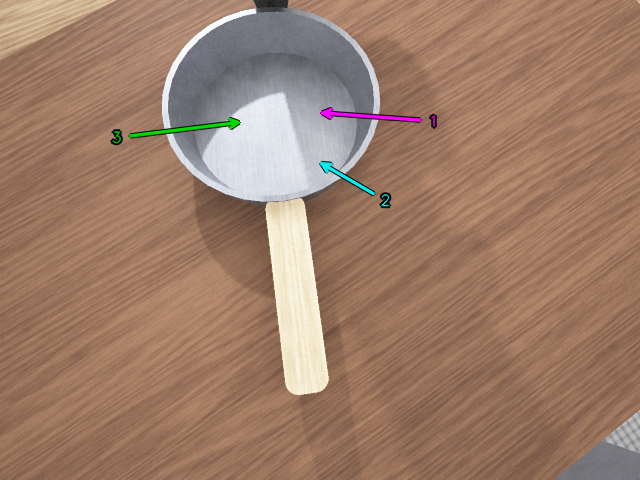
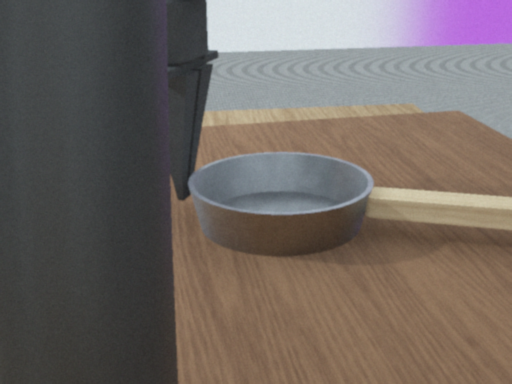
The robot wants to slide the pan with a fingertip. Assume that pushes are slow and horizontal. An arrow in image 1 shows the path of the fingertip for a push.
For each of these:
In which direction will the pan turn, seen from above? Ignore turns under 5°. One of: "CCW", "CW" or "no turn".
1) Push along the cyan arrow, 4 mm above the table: no turn
